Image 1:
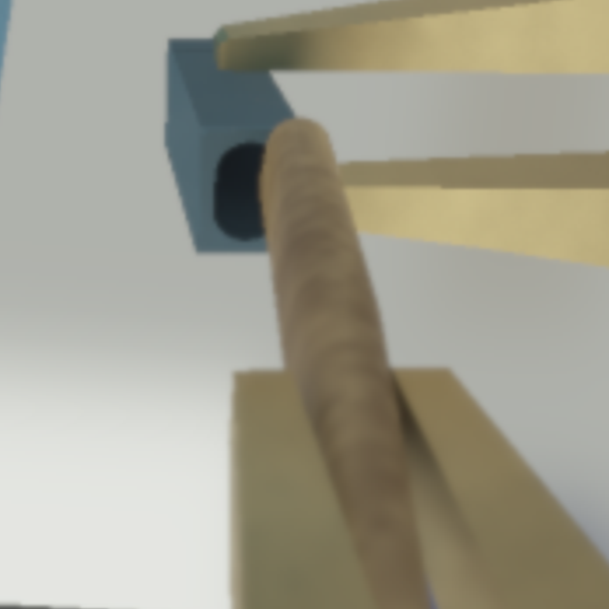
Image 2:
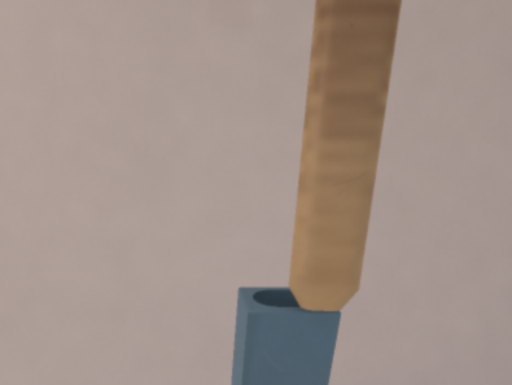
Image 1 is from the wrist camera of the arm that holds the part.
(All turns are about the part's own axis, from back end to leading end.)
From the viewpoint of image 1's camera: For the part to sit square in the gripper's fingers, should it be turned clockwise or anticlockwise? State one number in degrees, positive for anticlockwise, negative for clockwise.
7

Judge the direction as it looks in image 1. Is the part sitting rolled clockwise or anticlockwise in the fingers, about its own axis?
Clockwise

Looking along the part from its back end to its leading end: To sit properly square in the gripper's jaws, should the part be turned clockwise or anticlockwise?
Anticlockwise

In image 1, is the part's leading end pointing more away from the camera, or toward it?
Away

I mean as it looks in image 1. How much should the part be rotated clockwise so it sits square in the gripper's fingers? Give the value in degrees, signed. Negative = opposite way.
-7
